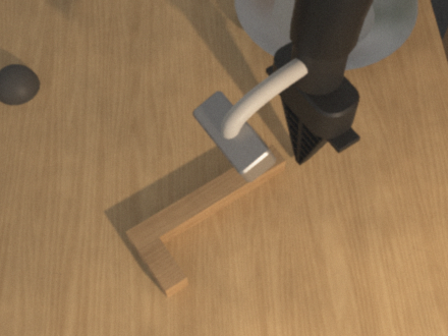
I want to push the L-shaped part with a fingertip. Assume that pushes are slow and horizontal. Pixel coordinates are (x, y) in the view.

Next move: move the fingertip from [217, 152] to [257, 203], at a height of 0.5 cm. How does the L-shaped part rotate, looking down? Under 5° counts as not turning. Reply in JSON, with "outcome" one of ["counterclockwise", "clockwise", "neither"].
{"outcome": "clockwise"}
